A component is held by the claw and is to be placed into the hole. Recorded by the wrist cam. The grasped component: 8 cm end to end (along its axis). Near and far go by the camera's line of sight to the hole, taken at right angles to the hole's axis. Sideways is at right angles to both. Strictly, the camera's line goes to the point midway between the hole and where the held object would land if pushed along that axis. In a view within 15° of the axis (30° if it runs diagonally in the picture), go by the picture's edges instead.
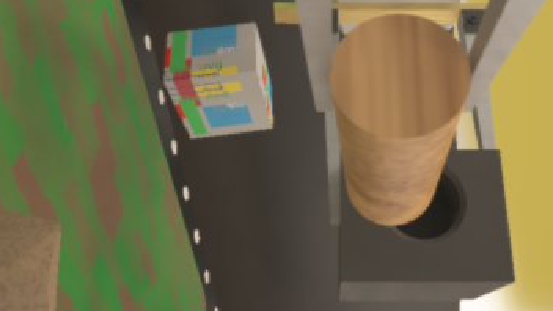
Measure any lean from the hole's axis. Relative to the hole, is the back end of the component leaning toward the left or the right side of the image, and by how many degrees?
Toward the left side, 3 degrees
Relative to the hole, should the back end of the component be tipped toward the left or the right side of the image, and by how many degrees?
Toward the right side, 3 degrees
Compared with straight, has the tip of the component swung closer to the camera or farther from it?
farther
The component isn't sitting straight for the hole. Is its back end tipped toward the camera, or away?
Toward
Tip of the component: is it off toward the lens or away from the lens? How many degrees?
Away from the lens, 2°
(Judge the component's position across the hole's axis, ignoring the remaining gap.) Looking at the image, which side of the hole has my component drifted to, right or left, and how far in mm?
Left, 13 mm
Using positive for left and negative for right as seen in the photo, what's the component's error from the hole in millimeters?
+13 mm
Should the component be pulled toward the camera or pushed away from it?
pushed
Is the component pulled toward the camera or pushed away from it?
pulled
